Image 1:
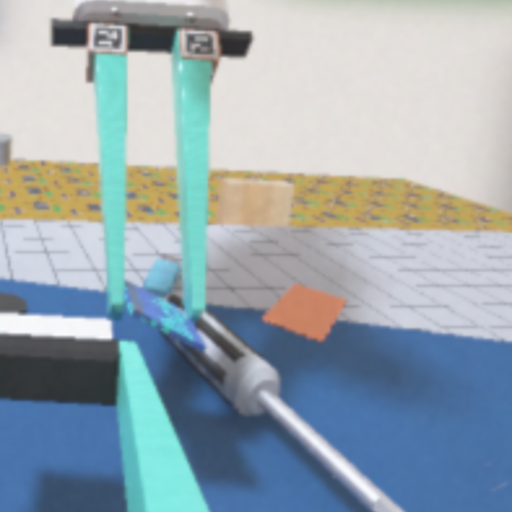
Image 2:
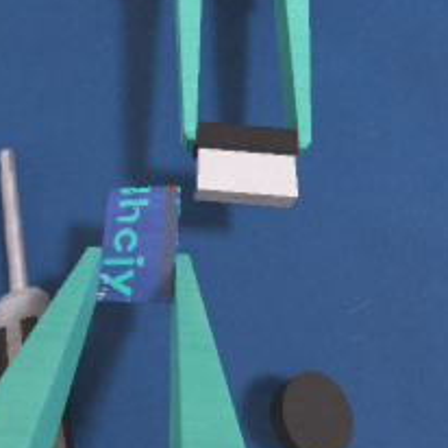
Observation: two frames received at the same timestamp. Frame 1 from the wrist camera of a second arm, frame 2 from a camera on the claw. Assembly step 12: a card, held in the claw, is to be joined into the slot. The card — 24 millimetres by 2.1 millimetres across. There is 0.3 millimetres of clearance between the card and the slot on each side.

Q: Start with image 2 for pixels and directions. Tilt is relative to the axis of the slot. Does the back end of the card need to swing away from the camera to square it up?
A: No
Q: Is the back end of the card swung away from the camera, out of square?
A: Yes
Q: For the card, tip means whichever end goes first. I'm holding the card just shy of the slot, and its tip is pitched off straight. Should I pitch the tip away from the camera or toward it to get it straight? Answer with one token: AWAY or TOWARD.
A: AWAY
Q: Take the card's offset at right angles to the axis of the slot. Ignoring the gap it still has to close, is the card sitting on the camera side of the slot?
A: Yes
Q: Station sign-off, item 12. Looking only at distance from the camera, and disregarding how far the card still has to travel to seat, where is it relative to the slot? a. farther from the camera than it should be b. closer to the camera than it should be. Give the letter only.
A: b
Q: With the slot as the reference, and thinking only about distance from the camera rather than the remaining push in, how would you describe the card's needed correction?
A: Further from the camera
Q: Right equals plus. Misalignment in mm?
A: -32.9 mm
